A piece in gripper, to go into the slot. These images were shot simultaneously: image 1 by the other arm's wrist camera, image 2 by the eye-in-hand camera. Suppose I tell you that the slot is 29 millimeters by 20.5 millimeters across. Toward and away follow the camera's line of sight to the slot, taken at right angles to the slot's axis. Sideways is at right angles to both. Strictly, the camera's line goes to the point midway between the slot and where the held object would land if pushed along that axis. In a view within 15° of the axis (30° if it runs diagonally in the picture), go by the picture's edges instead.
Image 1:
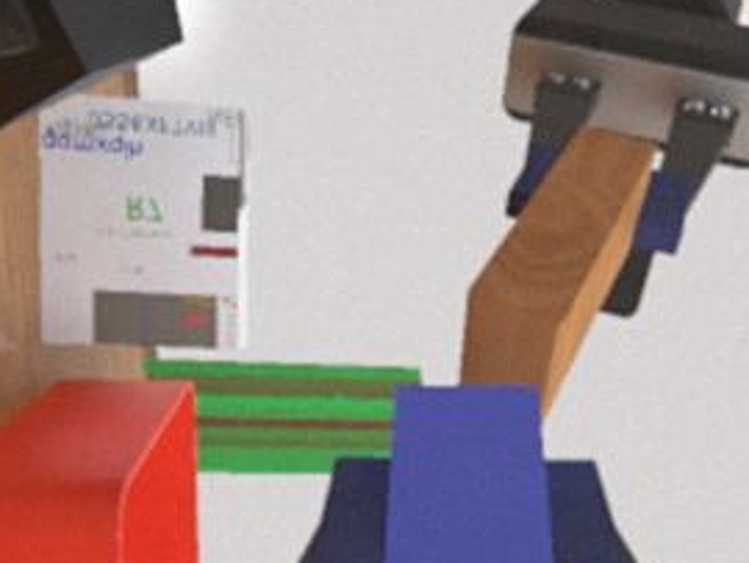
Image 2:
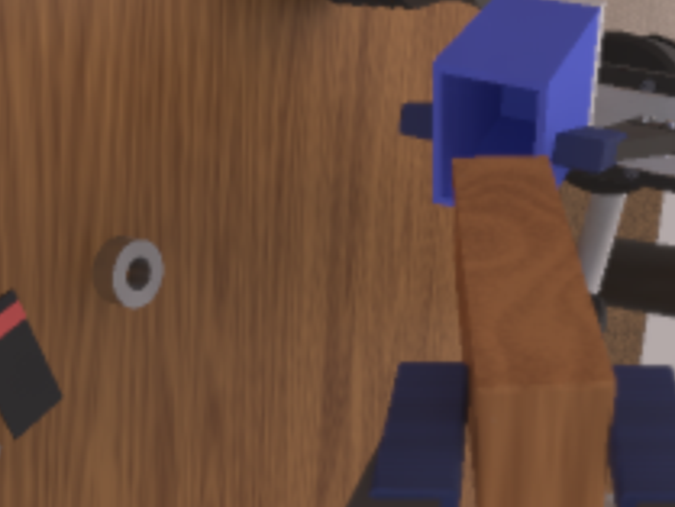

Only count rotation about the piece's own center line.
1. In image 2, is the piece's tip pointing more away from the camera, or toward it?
Away

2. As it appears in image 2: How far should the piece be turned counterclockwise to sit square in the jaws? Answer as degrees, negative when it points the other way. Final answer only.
0
